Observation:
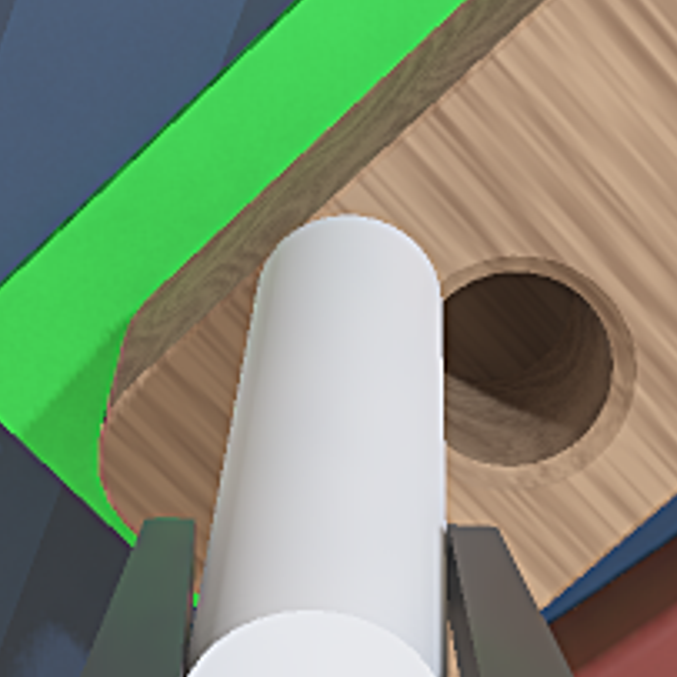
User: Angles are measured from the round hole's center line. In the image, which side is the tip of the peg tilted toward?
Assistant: Right
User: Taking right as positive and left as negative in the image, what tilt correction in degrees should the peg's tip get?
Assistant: -5°
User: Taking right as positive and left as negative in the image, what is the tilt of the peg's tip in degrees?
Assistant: 5°
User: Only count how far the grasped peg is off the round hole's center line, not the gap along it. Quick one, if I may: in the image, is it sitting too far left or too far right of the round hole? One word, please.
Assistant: left
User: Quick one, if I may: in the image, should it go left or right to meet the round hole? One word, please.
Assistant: right
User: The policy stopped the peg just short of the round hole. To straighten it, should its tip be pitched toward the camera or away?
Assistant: Its tip should be pitched away from the camera.
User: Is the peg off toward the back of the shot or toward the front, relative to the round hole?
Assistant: Toward the front
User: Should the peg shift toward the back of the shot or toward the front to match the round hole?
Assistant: Toward the back
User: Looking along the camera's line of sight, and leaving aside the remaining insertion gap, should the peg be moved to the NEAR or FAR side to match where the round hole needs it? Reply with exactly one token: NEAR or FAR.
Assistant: FAR
